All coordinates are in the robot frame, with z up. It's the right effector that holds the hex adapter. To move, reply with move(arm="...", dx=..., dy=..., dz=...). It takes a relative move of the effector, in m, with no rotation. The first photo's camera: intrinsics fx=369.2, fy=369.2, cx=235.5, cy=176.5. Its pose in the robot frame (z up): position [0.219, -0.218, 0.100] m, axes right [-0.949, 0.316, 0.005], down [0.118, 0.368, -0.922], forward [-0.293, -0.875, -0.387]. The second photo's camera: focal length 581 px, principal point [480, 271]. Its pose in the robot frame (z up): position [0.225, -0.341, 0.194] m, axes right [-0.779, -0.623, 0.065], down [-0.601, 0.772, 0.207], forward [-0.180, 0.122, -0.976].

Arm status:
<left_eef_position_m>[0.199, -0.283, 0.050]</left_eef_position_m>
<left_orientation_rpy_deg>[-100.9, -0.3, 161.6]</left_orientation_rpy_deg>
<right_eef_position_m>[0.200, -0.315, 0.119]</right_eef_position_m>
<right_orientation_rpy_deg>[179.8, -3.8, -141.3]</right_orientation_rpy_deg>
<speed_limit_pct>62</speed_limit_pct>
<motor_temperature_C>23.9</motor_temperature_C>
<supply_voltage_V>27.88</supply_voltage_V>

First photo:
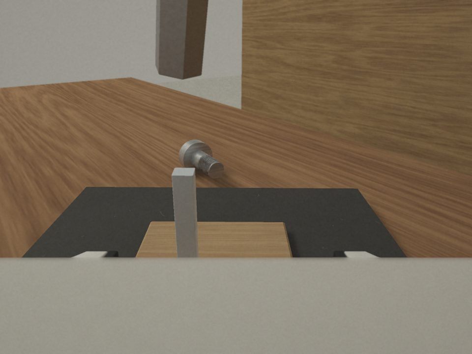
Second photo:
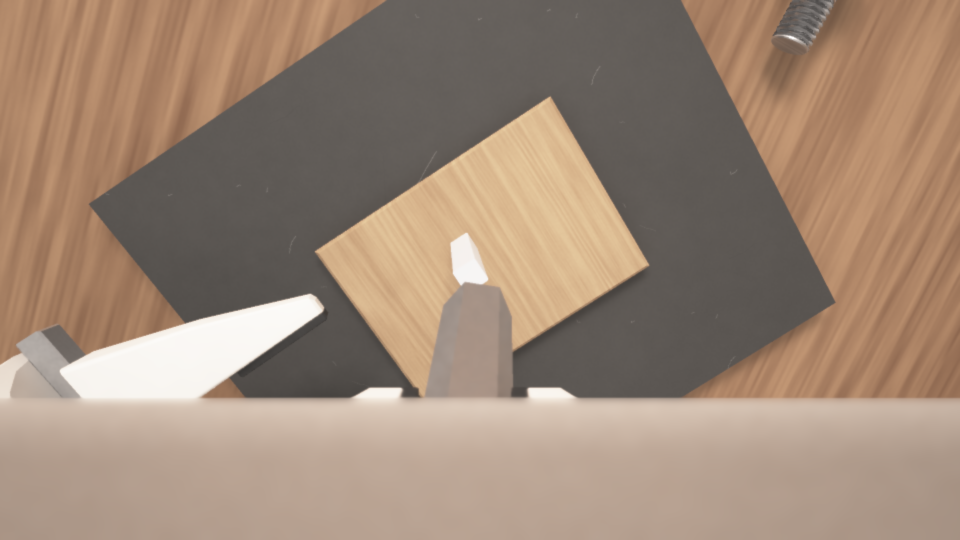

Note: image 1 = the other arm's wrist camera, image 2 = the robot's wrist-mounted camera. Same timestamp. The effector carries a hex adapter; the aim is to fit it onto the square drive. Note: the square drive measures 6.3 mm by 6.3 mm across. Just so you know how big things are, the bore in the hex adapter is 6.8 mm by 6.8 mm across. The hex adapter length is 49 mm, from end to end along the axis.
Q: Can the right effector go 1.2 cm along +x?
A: move(arm="right", dx=0.012, dy=0.000, dz=0.000)
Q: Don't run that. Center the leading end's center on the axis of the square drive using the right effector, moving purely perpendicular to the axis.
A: move(arm="right", dx=0.000, dy=0.000, dz=0.000)
